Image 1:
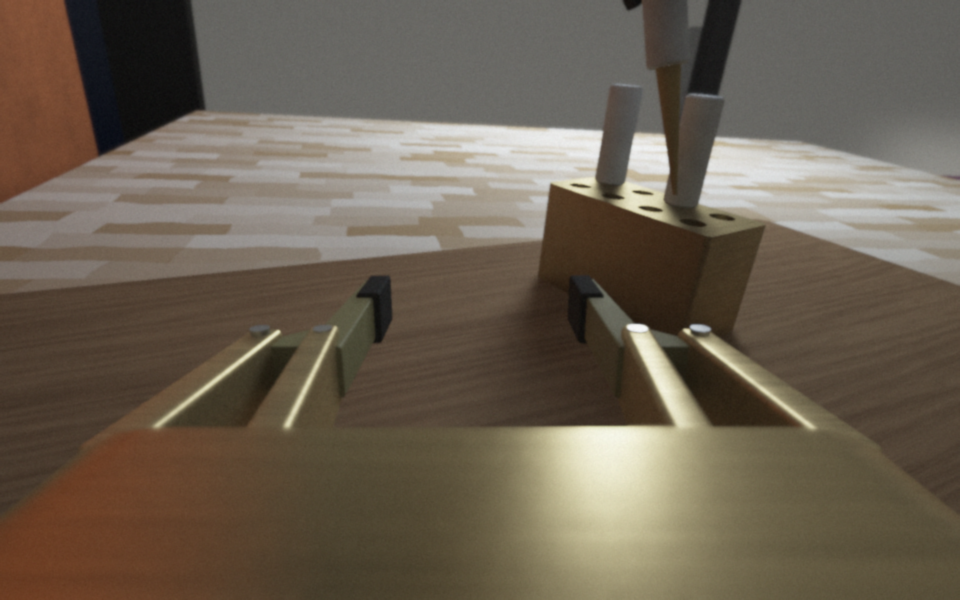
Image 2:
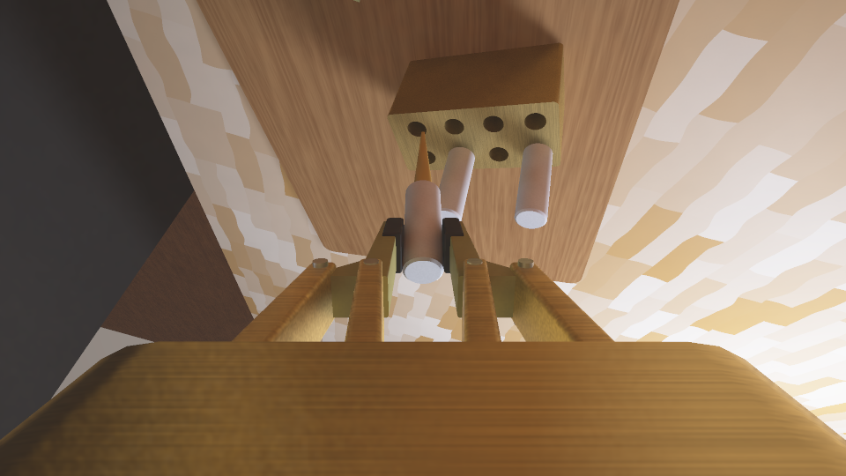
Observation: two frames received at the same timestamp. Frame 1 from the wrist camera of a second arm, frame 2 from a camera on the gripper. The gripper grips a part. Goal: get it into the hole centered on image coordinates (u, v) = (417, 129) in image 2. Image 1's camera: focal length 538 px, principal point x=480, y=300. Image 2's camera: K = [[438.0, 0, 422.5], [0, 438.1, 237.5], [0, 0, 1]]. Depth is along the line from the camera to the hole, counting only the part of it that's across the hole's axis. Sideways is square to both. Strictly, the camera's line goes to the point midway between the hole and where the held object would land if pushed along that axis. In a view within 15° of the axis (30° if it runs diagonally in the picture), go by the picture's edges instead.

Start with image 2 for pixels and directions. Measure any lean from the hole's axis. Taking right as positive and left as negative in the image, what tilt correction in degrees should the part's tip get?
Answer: 9.8°
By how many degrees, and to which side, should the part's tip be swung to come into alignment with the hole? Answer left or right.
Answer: 9.8 degrees, right
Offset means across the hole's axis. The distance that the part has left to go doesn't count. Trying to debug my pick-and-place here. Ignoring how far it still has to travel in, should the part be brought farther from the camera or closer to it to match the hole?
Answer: Farther
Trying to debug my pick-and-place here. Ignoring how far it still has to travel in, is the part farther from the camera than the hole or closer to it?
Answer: Closer
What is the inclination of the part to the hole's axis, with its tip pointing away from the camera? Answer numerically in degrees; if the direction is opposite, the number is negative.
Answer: 12.6
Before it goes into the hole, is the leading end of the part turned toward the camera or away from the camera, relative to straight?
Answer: away
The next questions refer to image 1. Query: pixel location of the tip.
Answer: x=674, y=194
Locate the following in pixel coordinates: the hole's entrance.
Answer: x=692, y=222
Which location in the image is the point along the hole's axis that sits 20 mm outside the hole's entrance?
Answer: x=704, y=175
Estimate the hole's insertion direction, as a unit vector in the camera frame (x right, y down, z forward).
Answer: [-0.08, 0.90, 0.43]
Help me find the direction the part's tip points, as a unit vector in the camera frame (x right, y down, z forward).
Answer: [0.16, 0.95, 0.28]
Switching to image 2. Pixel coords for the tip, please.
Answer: x=423, y=133
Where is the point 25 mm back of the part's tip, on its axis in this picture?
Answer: x=423, y=160
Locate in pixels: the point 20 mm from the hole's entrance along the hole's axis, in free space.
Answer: x=408, y=153
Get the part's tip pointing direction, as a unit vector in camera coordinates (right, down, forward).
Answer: [0.00, -0.72, 0.69]
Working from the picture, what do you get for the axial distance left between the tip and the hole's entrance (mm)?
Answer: 11 mm
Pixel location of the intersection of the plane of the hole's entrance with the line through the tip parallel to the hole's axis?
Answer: x=427, y=120
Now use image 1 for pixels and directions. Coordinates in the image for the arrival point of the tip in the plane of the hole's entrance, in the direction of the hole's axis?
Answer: x=669, y=219
